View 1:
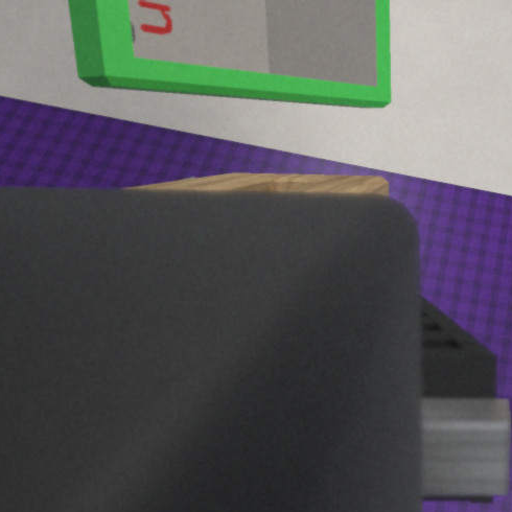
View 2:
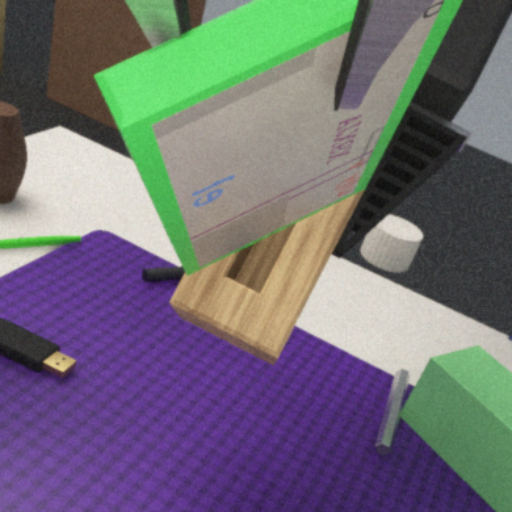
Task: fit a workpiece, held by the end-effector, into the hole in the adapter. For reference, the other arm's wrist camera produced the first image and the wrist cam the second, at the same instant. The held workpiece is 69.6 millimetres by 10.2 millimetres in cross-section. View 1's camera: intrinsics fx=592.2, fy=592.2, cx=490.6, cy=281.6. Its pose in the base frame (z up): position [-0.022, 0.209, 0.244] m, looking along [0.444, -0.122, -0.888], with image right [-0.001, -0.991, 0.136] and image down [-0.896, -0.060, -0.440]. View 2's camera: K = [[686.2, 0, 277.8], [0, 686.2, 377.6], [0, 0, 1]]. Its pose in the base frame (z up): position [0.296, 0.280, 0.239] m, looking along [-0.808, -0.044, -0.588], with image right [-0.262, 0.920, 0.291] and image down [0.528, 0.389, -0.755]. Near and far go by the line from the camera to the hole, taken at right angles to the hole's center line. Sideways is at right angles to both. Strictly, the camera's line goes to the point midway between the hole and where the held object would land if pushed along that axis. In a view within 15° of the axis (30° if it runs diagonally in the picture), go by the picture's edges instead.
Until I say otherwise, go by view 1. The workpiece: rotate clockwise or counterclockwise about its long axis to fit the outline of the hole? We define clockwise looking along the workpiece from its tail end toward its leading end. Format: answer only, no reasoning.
Counterclockwise
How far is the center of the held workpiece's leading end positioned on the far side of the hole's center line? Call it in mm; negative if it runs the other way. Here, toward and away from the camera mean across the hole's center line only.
14.4
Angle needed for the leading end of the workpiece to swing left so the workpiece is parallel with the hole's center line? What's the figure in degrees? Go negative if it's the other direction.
0
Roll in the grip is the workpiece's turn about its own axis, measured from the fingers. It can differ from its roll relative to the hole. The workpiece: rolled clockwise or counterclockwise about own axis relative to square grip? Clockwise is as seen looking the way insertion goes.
Counterclockwise
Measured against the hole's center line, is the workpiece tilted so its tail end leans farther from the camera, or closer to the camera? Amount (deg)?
0 degrees
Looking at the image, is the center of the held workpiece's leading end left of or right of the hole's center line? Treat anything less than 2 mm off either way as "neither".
Right
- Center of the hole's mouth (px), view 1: (245, 189)
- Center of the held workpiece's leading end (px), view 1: (265, 99)
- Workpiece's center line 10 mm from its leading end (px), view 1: (262, 51)
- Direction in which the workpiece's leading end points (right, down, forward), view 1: [-0.02, 0.97, 0.23]
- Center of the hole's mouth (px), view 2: (287, 199)
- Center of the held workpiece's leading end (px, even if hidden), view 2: (270, 220)
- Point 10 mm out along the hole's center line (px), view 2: (288, 190)
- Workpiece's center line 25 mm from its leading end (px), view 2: (272, 198)
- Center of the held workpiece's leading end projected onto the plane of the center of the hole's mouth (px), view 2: (268, 234)
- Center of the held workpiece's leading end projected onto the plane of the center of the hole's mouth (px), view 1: (270, 183)
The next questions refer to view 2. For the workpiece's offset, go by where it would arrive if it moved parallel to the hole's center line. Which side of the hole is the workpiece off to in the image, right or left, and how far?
Left, 5.0 mm
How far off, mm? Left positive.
5.0 mm
